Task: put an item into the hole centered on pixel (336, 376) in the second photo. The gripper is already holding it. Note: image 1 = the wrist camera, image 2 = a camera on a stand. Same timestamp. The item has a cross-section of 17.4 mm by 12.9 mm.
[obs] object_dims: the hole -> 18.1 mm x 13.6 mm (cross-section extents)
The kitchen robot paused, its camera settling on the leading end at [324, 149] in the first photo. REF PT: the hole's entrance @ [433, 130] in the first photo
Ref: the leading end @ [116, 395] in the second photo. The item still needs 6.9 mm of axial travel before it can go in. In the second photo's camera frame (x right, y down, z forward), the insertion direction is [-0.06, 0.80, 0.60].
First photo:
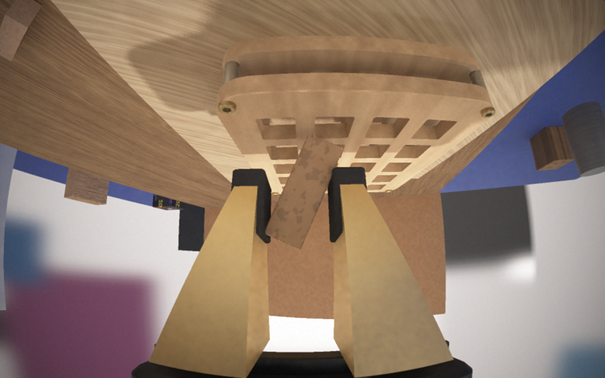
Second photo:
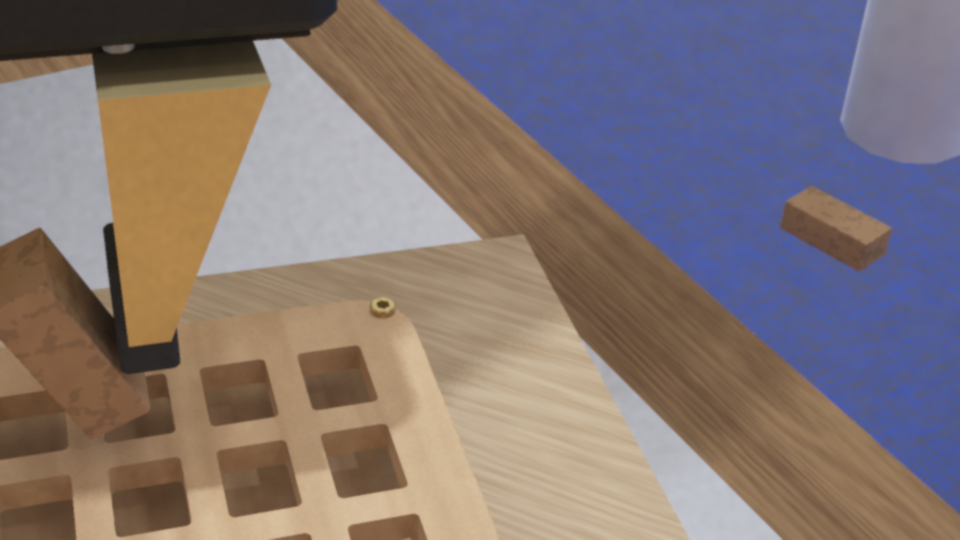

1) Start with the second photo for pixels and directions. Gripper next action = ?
Tilt the item's back end 24 degrees right and 4 degrees farther from the camera, pivoting on its leading end. Move the item 43.4 mm right and 7.8 mm farther from the camera. Then push it straight in.
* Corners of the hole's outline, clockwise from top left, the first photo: [427, 119], [458, 121], [438, 139], [410, 138]
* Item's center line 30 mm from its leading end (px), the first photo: [291, 224]
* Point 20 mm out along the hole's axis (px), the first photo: [441, 179]
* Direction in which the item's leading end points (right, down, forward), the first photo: [0.40, -0.90, 0.18]
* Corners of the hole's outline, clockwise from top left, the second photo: [296, 353], [359, 344], [379, 400], [312, 411]
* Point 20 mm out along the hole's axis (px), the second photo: [336, 300]
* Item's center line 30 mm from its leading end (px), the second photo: [30, 294]
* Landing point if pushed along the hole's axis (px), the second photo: [120, 421]
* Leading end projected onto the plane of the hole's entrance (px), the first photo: [323, 132]
